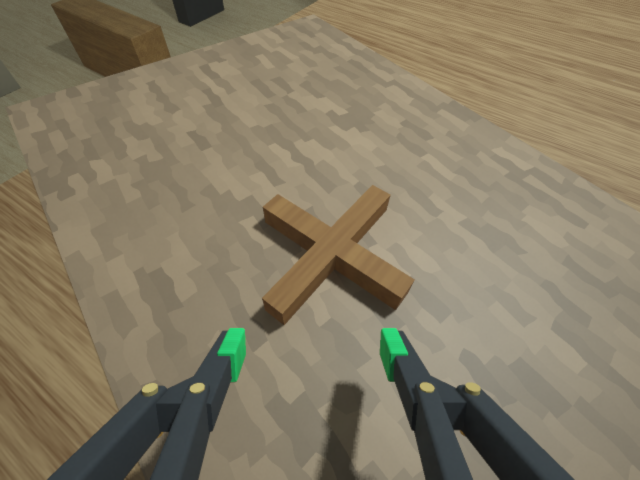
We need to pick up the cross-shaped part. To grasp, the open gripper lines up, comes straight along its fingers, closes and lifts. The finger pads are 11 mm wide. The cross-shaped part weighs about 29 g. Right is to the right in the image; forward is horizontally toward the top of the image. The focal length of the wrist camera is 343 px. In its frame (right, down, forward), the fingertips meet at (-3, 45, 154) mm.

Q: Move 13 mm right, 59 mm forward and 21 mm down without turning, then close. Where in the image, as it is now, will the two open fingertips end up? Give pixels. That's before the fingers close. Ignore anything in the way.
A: (285, 255) and (386, 256)

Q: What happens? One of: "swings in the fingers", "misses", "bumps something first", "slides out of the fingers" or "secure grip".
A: bumps something first

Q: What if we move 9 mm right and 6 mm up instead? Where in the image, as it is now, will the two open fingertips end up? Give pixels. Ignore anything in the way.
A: (265, 336) and (403, 336)

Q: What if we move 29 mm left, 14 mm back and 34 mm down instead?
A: (194, 390) and (314, 390)

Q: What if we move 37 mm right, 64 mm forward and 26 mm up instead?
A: (329, 196) and (449, 197)

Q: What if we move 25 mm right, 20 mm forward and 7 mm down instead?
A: (303, 307) and (424, 307)

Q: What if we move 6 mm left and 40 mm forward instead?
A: (243, 265) and (360, 265)

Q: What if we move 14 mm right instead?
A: (276, 341) and (410, 341)
